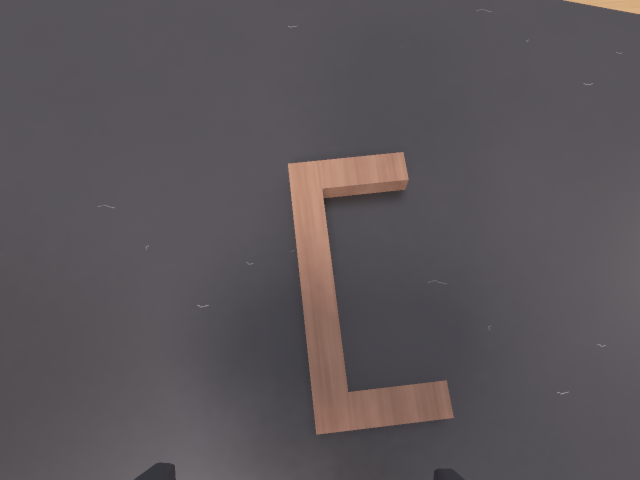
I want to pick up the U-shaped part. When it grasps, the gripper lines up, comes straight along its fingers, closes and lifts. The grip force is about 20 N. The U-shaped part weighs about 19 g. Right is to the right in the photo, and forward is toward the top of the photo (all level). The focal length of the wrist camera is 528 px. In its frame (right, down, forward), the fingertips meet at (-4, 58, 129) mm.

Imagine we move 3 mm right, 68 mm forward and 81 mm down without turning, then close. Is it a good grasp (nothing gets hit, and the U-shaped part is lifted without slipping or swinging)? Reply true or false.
true

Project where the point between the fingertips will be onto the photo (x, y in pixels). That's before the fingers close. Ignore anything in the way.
(317, 289)

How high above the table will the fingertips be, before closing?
9 mm

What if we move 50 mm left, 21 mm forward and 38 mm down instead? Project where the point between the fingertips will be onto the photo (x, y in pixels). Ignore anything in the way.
(154, 396)

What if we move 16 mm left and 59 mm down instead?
(262, 463)
